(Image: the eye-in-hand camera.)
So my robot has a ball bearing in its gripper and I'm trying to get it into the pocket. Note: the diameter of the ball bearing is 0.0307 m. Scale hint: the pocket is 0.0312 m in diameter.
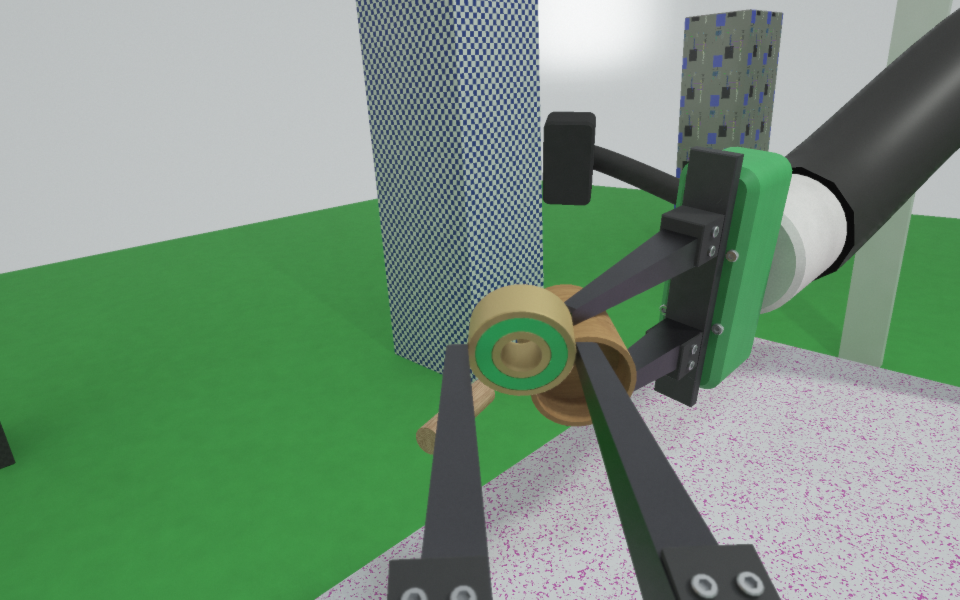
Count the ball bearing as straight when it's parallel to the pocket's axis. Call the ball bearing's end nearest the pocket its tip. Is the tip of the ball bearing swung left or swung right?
It's swung right.
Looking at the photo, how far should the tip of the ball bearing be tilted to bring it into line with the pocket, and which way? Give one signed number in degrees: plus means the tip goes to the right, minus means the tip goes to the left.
-8°
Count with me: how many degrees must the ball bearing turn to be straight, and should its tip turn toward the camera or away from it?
4 degrees, away from the camera.
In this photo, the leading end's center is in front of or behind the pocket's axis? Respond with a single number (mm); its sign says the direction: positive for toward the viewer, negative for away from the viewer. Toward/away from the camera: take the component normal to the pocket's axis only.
28.5
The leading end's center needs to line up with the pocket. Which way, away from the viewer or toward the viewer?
away
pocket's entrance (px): (583, 383)
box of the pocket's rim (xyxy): [535, 341, 631, 422]
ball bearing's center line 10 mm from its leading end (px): (521, 348)
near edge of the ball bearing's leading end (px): (505, 286)
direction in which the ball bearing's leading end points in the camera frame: [0.05, -0.55, 0.83]
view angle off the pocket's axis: 37 degrees
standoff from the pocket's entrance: 2.6 mm
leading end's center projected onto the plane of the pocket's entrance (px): (519, 323)
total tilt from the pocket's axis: 9 degrees
